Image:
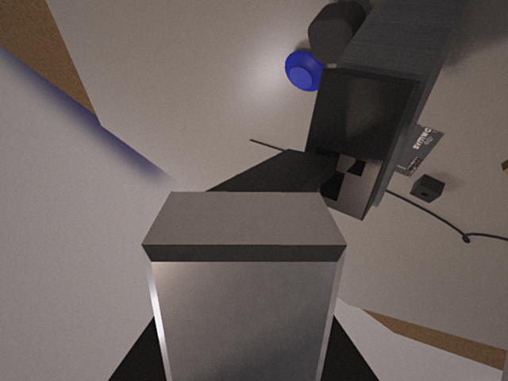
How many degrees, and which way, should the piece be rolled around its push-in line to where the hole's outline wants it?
7° clockwise.
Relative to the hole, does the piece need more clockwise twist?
Yes.
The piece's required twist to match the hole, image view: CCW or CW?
CW
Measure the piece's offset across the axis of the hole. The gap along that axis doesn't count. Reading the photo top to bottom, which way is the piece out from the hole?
Toward the top
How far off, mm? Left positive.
10.1 mm
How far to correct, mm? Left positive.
-10.1 mm
